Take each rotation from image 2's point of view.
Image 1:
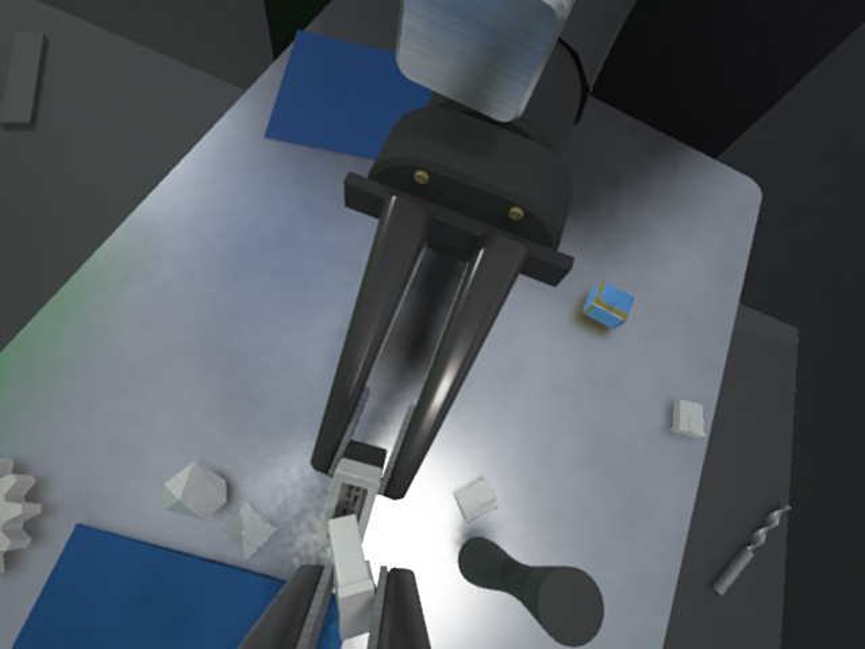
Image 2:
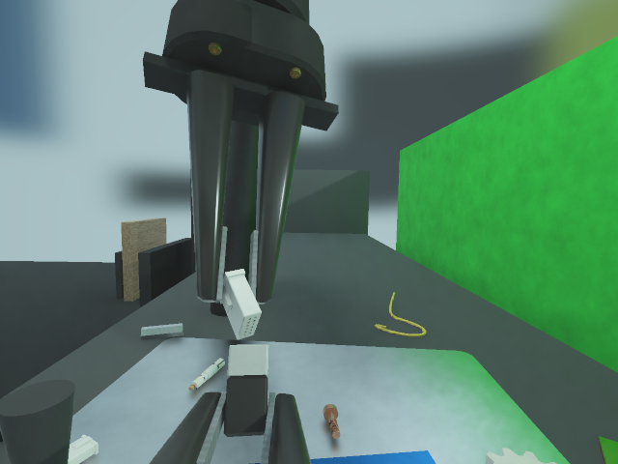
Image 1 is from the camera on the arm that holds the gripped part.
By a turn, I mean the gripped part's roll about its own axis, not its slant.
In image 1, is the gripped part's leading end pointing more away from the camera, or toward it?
away
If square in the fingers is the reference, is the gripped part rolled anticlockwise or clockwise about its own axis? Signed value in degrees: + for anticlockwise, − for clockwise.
2
